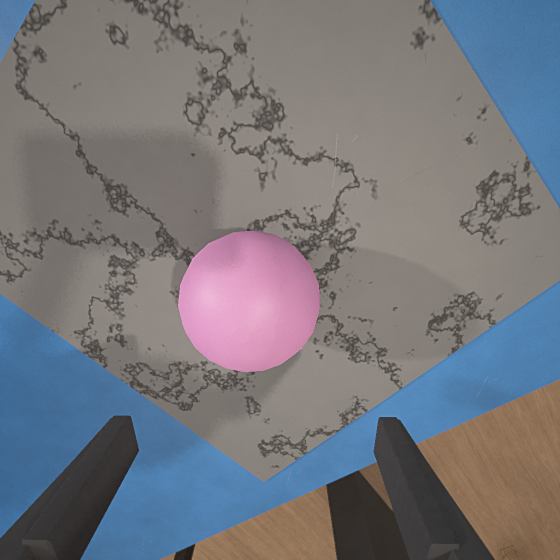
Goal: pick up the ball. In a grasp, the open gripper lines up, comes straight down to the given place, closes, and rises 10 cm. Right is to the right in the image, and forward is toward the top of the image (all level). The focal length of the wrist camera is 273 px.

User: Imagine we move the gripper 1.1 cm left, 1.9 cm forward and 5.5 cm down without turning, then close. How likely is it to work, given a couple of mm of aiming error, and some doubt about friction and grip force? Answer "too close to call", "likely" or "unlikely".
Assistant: likely

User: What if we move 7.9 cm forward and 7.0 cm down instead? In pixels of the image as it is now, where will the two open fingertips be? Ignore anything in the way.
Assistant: [179, 196] and [349, 195]

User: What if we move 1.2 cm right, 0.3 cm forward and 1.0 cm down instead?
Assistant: [178, 406] and [399, 407]

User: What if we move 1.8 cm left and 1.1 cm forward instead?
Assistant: [79, 409] and [327, 410]

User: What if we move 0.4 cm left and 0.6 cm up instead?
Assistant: [116, 447] and [369, 448]
